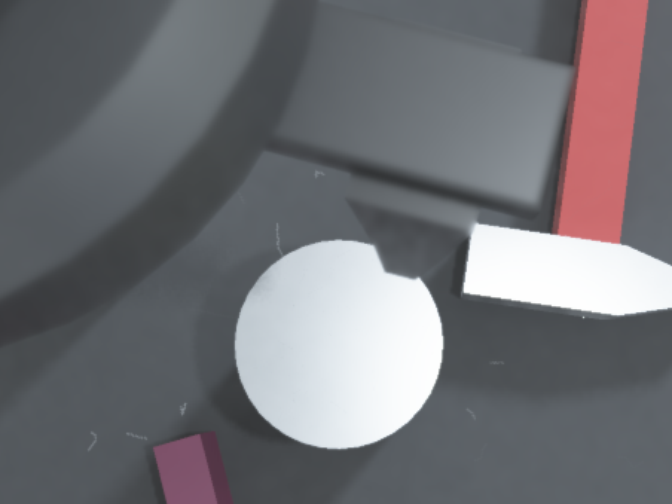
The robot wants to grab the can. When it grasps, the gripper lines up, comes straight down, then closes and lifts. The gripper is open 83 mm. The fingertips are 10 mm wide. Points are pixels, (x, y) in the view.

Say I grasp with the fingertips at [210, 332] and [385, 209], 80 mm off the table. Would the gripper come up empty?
Yes
